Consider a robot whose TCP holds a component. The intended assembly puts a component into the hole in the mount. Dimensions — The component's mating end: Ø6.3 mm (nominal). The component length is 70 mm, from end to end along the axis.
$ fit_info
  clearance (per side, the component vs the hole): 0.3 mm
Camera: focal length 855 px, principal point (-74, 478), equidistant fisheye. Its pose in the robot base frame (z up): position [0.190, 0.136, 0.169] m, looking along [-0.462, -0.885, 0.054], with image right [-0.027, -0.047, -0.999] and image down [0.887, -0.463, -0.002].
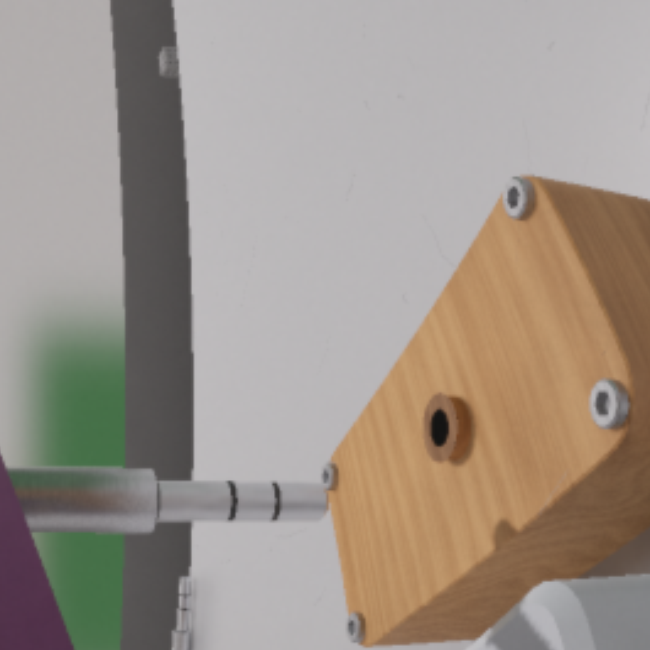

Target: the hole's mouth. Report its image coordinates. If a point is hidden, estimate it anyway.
(439, 427)

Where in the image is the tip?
(323, 501)

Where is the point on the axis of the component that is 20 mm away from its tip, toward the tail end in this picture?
(210, 501)

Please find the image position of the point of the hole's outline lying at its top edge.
(439, 408)

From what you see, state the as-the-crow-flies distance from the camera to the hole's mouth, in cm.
16.4 cm

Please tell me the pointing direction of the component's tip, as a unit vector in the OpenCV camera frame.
[1.00, 0.01, -0.05]

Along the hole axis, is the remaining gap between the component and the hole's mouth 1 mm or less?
no

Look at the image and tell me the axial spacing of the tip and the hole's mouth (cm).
2.68

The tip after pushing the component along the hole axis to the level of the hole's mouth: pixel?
(457, 500)

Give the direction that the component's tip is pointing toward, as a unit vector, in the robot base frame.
[0.00, -0.01, -1.00]

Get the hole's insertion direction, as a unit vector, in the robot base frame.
[0.00, 0.00, -1.00]

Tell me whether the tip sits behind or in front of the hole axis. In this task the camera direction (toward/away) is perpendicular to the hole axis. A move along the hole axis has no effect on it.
in front

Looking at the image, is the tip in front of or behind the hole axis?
in front

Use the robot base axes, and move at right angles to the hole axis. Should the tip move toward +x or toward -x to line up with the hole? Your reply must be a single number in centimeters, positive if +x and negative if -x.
-1.43
